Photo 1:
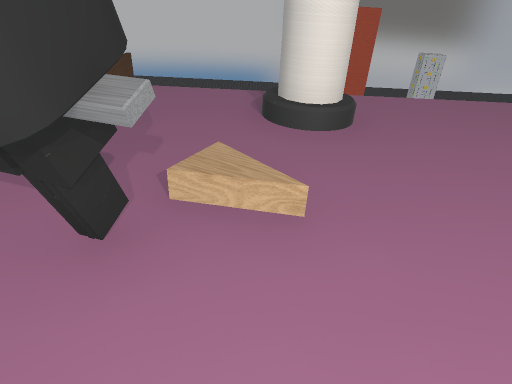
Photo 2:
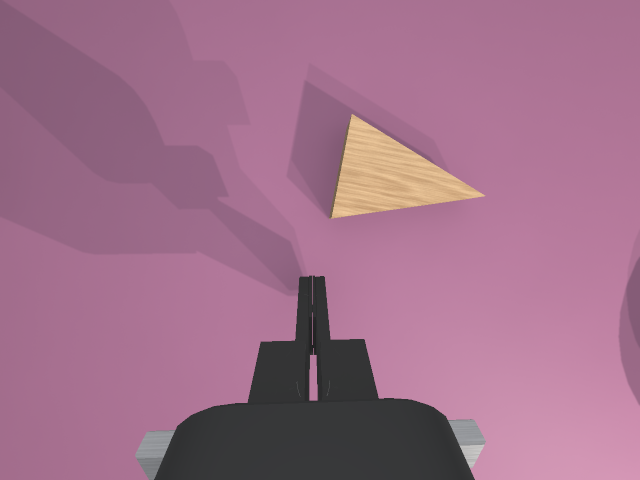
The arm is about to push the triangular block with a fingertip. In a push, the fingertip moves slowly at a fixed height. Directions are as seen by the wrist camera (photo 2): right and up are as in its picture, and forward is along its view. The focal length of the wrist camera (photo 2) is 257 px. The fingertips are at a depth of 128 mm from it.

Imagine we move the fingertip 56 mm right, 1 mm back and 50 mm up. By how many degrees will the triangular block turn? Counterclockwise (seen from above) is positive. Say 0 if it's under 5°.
20

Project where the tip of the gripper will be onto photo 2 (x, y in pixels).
(426, 193)

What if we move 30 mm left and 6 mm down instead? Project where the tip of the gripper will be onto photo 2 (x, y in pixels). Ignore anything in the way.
(252, 304)

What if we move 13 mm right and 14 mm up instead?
(338, 264)
